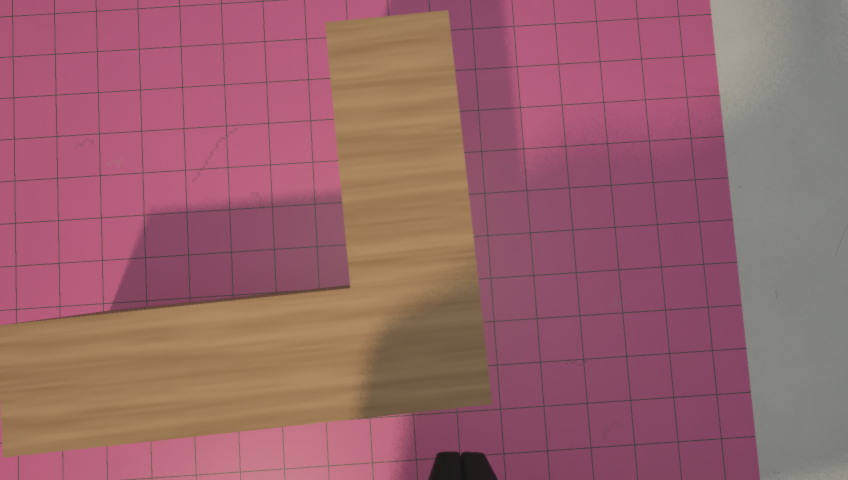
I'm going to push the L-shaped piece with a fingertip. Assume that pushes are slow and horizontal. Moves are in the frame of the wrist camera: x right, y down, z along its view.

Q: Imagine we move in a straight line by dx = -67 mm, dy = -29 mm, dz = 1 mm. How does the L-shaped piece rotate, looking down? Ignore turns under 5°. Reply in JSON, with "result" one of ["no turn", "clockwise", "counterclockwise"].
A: {"result": "clockwise"}
